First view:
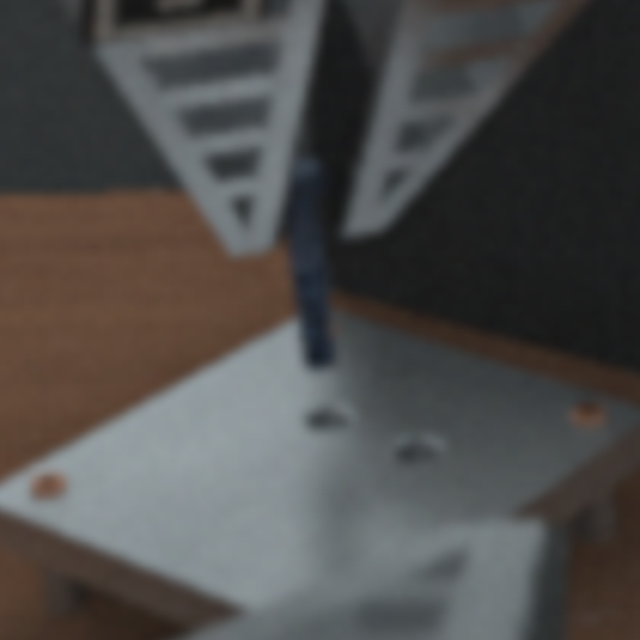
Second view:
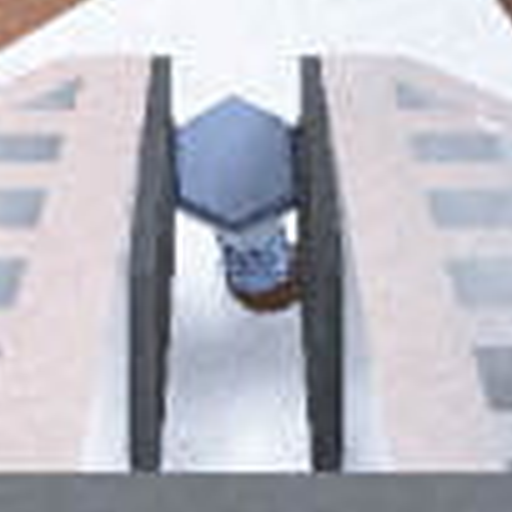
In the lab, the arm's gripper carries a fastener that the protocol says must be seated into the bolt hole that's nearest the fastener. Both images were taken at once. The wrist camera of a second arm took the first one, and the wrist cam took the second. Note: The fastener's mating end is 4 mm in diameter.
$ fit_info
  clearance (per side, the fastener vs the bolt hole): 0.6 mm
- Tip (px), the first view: (320, 363)
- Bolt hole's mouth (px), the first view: (328, 418)
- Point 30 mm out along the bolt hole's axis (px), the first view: (305, 184)
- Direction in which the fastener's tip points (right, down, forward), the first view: [0.05, 0.88, 0.47]
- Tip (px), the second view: (257, 259)
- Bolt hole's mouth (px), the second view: (266, 271)
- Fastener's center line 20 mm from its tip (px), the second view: (239, 182)
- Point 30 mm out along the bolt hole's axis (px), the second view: (262, 156)
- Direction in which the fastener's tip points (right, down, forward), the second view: [0.05, 0.35, 0.94]
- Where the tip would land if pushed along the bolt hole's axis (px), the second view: (258, 284)
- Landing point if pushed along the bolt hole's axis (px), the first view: (326, 422)

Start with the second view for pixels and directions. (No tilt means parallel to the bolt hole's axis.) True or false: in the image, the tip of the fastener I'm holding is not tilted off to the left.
True

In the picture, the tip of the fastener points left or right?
right

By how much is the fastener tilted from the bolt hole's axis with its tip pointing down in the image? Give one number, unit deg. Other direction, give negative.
0

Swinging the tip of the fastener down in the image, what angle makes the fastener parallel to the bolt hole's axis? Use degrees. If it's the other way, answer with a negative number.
0

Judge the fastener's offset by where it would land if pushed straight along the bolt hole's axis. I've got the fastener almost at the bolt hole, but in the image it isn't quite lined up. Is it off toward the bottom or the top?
bottom

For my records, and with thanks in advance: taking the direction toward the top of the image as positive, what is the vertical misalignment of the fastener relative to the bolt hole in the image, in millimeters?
-1 mm

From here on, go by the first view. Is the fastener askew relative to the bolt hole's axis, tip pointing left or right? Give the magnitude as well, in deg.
Right, 2 deg
